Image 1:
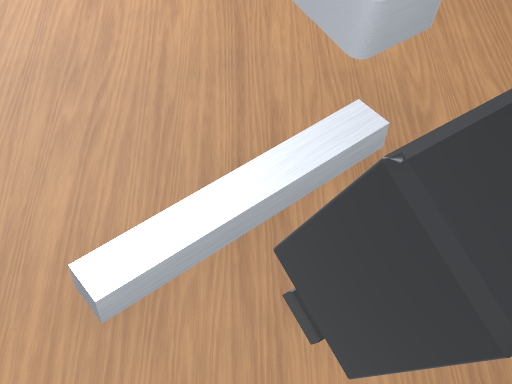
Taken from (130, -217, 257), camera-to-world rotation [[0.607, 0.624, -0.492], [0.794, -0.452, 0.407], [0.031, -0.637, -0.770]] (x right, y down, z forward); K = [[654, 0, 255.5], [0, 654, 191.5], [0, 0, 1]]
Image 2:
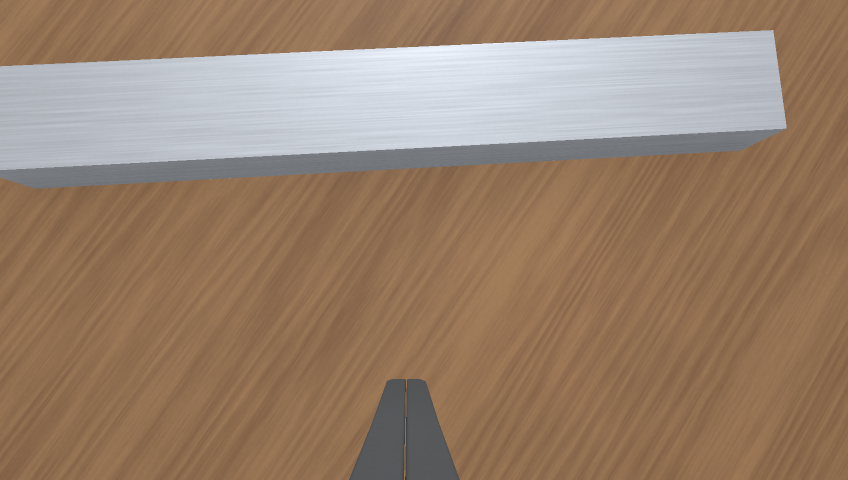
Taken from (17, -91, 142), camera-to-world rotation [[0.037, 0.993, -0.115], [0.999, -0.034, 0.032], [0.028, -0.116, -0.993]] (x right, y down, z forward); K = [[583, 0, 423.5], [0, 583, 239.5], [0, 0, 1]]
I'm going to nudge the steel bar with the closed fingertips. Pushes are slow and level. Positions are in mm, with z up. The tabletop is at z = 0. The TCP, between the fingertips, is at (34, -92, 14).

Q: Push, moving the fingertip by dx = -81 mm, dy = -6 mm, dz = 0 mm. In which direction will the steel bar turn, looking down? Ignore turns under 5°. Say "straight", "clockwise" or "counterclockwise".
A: clockwise

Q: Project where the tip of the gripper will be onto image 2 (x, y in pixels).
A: (368, 30)

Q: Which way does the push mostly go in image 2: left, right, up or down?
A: up

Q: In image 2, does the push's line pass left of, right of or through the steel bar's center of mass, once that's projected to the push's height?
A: Left of it
